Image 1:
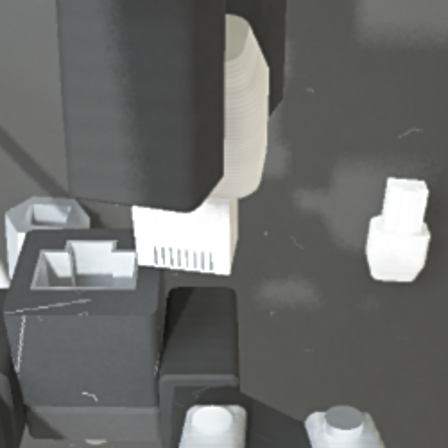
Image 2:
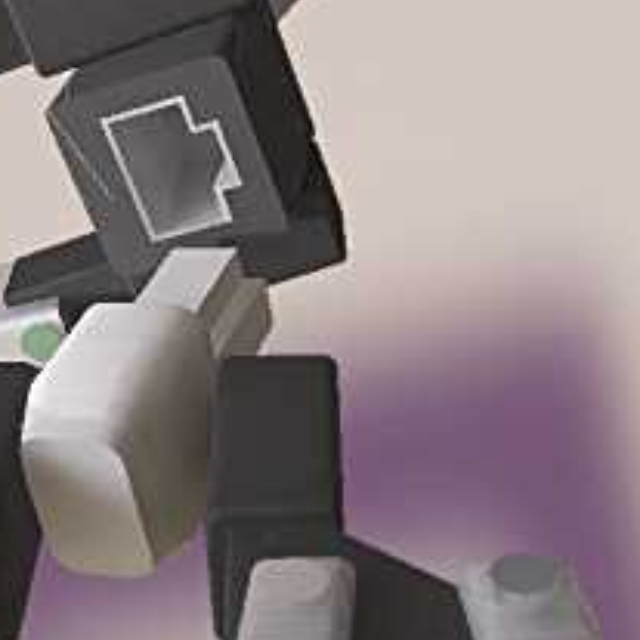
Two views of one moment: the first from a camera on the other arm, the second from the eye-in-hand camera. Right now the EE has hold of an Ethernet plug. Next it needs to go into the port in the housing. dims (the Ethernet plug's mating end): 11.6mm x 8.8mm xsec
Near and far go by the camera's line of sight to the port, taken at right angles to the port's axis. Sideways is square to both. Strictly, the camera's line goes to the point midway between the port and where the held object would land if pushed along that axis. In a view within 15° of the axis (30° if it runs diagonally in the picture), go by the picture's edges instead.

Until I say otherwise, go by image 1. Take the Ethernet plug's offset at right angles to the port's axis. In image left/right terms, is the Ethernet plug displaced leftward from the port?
No

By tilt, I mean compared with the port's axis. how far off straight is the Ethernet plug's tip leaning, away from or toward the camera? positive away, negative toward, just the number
+9.9°

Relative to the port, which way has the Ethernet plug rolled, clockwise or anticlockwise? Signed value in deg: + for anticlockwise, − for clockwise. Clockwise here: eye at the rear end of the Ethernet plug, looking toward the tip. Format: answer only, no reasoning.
-9.6
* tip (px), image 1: (188, 251)
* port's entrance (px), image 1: (86, 269)
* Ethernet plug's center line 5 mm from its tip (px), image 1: (187, 223)
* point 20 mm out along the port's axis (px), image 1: (71, 133)
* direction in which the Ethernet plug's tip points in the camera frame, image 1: [0.01, 0.65, 0.76]
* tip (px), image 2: (217, 299)
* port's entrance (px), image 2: (166, 170)
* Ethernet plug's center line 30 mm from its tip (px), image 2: (97, 490)
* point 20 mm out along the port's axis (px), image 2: (118, 271)
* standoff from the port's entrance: 2.4 mm
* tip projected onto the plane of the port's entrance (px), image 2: (221, 287)
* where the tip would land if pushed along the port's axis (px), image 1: (189, 266)
